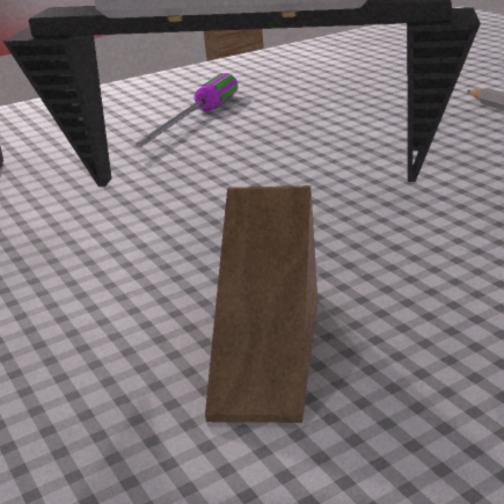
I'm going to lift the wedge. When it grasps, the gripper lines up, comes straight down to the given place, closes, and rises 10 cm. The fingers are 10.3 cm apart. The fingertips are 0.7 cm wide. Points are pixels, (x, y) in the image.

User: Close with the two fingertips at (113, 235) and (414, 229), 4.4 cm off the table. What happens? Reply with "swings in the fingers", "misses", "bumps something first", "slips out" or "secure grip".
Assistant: misses
